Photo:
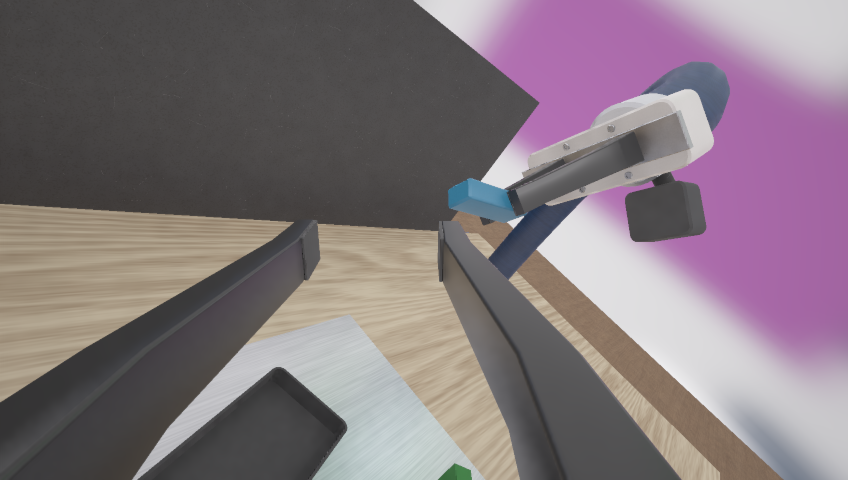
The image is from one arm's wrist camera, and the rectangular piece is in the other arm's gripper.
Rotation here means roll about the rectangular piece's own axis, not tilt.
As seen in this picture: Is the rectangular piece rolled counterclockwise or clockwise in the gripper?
counterclockwise
